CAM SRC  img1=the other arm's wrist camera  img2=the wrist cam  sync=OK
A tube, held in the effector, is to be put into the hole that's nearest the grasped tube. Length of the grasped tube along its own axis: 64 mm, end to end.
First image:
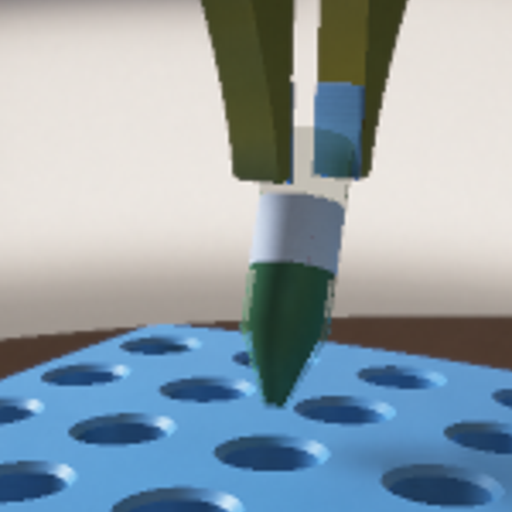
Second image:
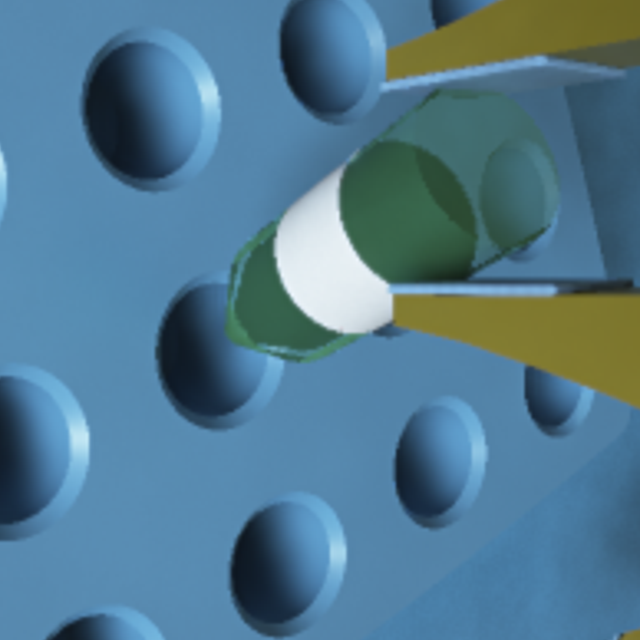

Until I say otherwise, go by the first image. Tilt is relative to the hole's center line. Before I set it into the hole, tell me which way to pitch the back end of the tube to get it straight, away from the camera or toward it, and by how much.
Toward the camera by 21°
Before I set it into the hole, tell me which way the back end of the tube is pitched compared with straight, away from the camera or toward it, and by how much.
Away from the camera by 21°
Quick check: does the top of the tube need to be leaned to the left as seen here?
Yes.
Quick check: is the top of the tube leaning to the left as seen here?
No.
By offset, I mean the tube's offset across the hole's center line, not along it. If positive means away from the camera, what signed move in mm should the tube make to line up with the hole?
-5 mm
